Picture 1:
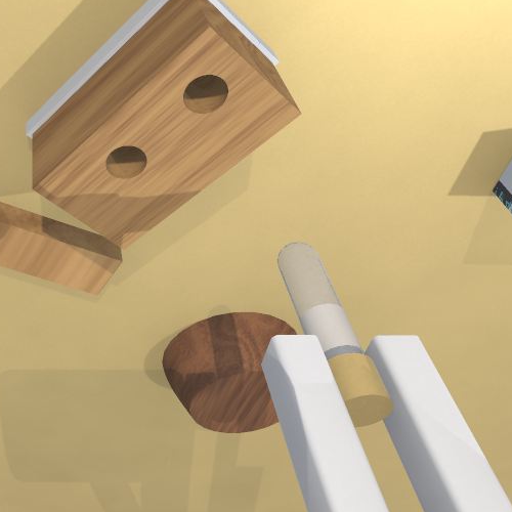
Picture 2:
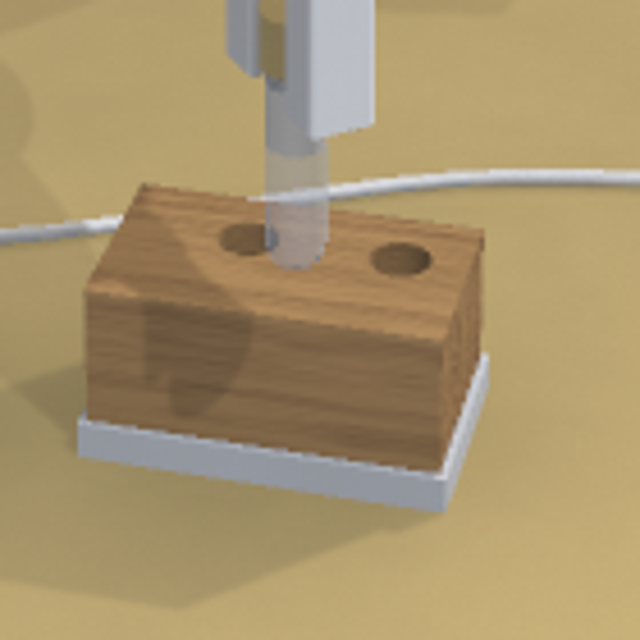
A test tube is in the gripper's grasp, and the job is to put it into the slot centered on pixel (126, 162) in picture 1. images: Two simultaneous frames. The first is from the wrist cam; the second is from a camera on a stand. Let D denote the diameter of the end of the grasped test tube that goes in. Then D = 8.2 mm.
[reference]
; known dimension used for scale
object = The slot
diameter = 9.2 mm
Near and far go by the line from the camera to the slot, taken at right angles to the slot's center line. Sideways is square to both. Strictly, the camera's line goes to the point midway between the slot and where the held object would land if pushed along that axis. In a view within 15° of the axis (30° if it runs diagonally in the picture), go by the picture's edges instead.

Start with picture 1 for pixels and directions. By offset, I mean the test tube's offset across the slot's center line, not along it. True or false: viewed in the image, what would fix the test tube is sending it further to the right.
False
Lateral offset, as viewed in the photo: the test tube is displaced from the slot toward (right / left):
Right
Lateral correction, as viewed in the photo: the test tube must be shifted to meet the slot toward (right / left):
Left
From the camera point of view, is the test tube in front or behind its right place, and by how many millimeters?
Behind, 21.9 mm
